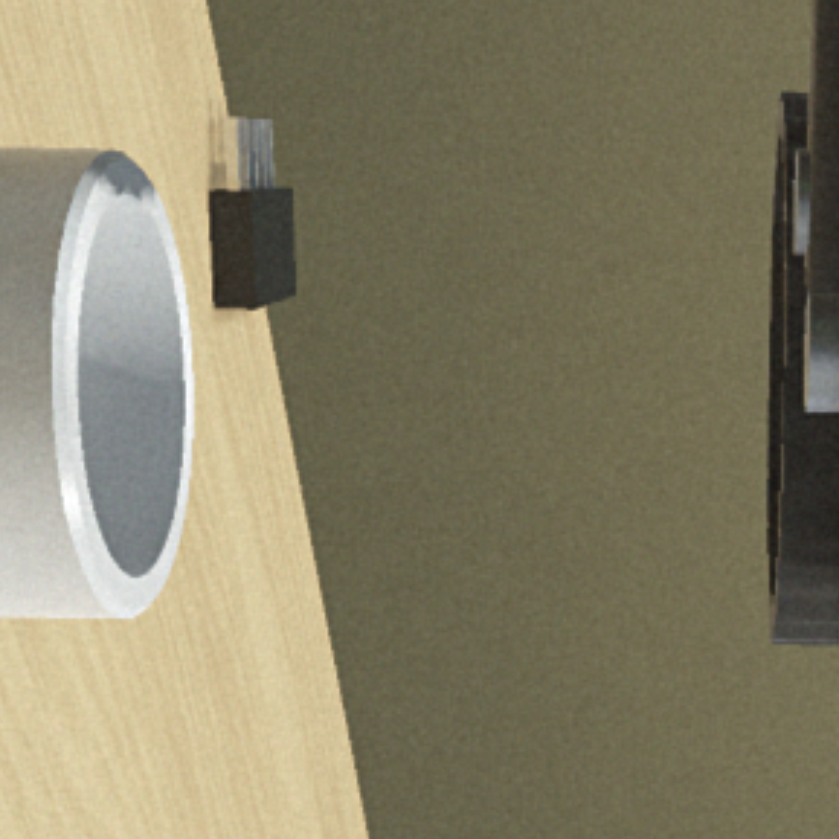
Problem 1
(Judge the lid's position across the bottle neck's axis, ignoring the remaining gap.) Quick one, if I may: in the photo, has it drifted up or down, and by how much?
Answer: Up, 1.6 mm
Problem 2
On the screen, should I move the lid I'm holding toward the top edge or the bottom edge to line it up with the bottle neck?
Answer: bottom
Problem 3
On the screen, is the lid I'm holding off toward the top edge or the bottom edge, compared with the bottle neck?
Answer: top
